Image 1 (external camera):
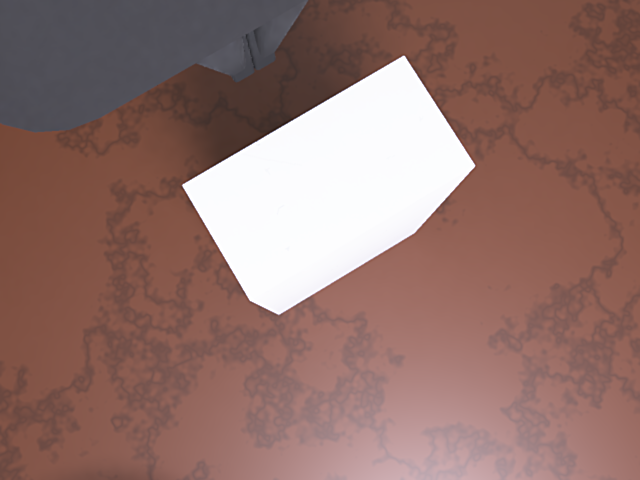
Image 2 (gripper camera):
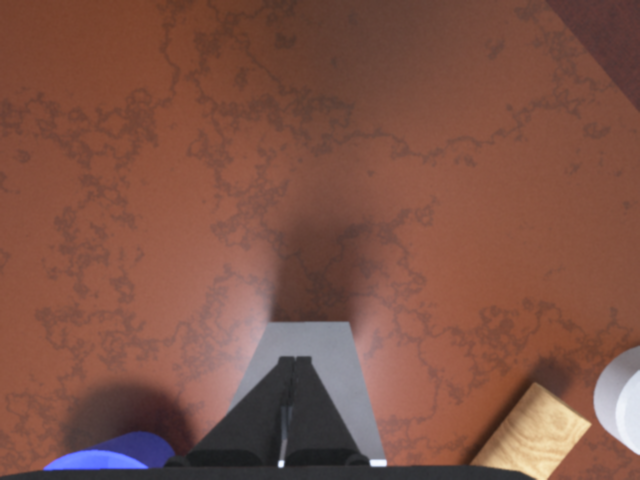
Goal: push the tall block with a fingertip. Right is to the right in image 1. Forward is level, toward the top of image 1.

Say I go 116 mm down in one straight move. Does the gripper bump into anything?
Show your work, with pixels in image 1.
Path of the gripper's tip: (245, 54) to (272, 155)
Height above the table: 110 mm to -6 mm
After 102 mm, the body of the gripper hits the tall block at (246, 148).
Answer: Yes
